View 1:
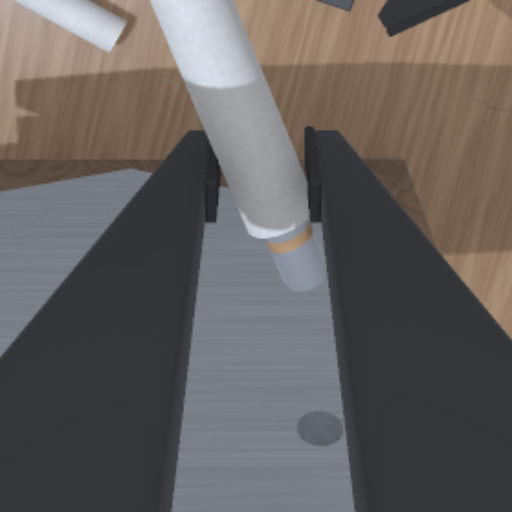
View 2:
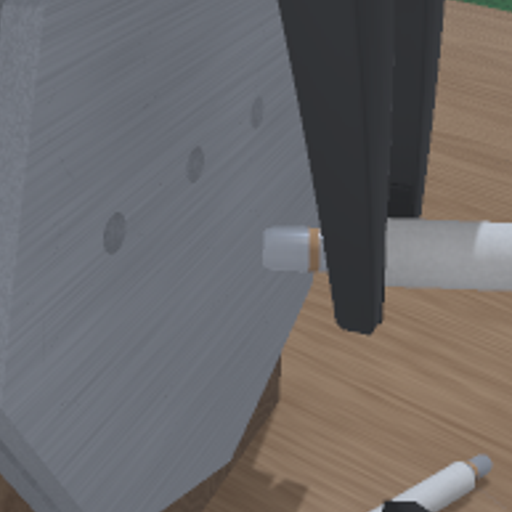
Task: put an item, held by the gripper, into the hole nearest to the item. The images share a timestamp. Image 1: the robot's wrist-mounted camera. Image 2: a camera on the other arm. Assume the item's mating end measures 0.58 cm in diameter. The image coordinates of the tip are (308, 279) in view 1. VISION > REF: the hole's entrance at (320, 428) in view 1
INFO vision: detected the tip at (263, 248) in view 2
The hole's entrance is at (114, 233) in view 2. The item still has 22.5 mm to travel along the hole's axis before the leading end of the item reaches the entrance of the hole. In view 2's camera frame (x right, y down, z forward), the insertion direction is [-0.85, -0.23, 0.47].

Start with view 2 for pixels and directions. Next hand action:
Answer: Swing the item's tail end 11° toward the bottom of the picture and 18° nearer to the camera, pivoting on its tip. Shift the item 3 mm toward the bottom of the picture. Then guide it straight in.
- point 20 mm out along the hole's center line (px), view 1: (321, 288)
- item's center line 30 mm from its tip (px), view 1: (218, 64)
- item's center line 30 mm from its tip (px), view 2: (485, 256)
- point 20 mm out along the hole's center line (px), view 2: (241, 263)
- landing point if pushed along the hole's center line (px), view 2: (120, 215)
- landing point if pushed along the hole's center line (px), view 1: (307, 439)
